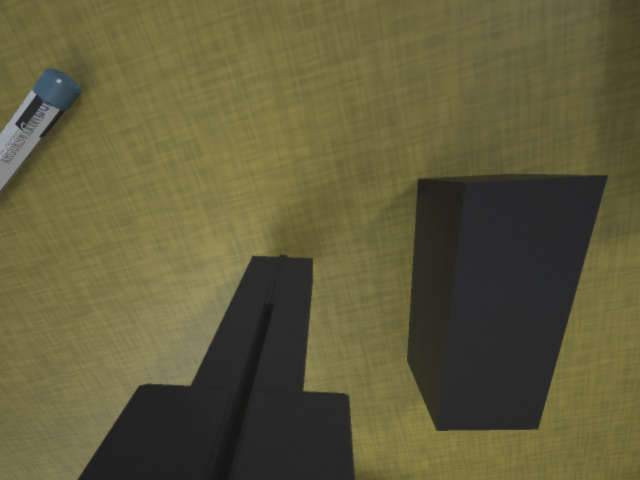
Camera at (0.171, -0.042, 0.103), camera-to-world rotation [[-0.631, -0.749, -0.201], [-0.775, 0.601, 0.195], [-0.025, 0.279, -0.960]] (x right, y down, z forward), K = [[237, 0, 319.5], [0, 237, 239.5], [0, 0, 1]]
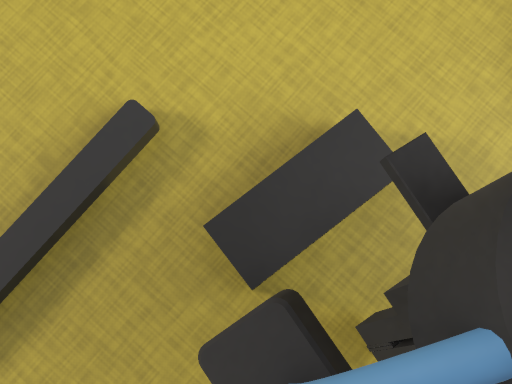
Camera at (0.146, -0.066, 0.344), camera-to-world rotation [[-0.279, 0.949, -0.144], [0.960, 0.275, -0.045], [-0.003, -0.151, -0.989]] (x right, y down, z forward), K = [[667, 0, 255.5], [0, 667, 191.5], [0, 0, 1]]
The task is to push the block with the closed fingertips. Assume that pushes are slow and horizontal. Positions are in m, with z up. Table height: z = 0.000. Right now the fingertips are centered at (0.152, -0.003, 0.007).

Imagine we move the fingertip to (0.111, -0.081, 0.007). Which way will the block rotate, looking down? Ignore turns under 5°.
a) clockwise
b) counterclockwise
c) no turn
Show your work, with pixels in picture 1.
The push goes from (284, 266) to (495, 228).
In picture 1, it goes mostly right.
The center of mass is at (475, 298). Projected to the push's height, it's at (461, 286).
The push's line passes above the center of mass.
Pushing right, above the center of mass, turns it clockwise.
Answer: a

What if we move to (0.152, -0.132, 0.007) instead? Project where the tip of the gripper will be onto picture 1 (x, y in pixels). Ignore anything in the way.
(578, 38)
